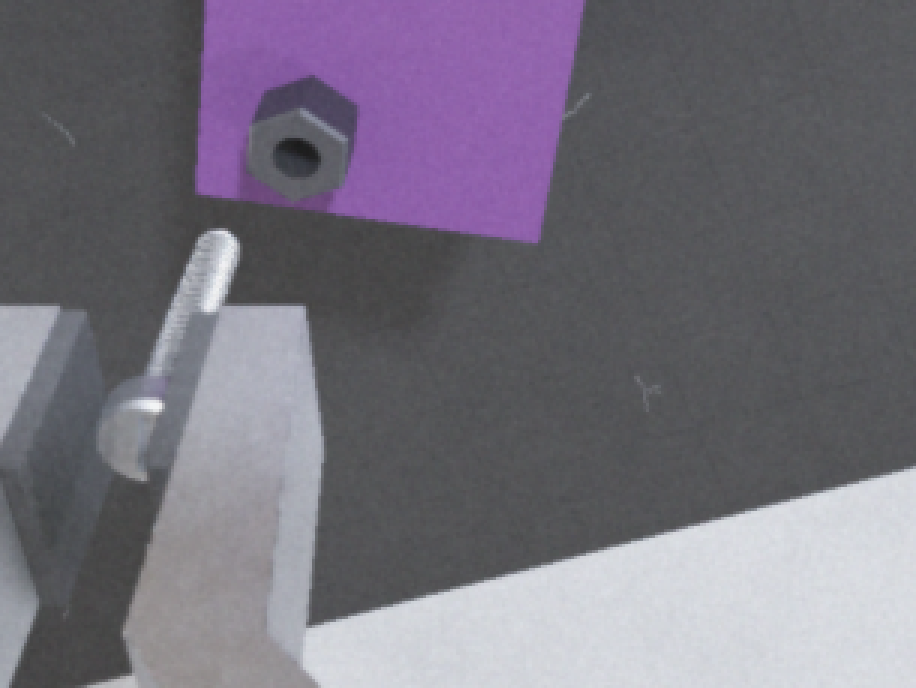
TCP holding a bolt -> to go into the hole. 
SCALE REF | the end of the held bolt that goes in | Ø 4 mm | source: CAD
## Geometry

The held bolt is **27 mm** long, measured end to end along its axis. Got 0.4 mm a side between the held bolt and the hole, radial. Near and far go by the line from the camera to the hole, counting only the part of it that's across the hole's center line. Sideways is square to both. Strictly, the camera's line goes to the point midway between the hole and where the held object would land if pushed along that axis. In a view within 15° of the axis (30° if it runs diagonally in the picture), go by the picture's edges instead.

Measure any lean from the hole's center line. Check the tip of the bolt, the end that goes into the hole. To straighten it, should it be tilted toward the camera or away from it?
Toward the camera

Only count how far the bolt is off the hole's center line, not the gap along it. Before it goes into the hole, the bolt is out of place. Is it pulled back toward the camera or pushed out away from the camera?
Pushed out

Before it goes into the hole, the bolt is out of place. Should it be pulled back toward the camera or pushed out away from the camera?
Pulled back

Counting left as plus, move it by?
-3.8 mm
